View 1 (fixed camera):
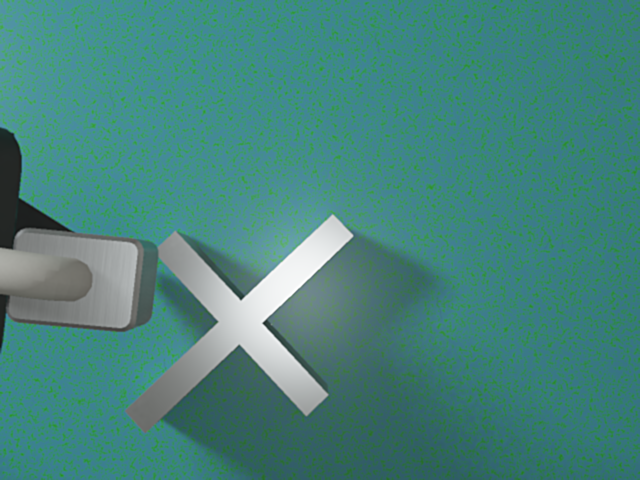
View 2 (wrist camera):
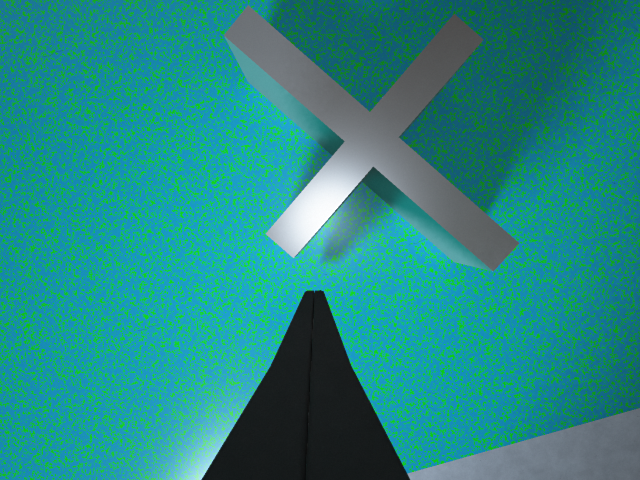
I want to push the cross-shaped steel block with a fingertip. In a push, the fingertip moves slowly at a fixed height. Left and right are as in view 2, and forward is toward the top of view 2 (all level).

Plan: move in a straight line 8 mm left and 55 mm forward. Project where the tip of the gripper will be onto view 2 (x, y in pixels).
[298, 185]

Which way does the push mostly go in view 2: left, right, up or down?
up

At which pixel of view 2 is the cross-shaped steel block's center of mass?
[365, 151]

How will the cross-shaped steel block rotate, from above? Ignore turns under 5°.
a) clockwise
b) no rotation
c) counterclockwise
a

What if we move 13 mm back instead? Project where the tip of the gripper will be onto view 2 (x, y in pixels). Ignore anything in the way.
[314, 319]
